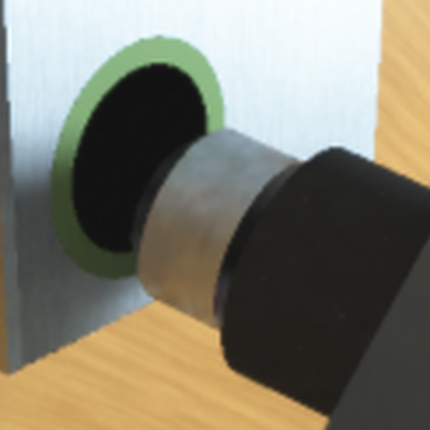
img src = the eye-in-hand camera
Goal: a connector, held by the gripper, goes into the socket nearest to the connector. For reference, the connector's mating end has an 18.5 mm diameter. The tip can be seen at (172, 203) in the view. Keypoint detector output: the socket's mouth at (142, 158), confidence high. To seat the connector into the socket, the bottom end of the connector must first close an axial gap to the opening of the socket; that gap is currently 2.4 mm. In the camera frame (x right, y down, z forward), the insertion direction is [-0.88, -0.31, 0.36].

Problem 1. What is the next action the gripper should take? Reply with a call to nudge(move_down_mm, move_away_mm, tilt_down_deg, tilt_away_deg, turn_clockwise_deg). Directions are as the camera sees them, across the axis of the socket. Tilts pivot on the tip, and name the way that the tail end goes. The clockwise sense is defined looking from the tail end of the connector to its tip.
nudge(-3.1, -3.5, -5, -11, 0)

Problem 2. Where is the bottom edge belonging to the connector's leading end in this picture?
(144, 262)

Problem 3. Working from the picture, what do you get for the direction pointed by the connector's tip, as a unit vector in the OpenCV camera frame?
[-0.89, -0.41, 0.18]

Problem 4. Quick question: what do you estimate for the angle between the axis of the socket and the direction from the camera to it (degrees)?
52

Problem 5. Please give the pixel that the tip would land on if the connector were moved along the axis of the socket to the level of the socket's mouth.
(153, 196)
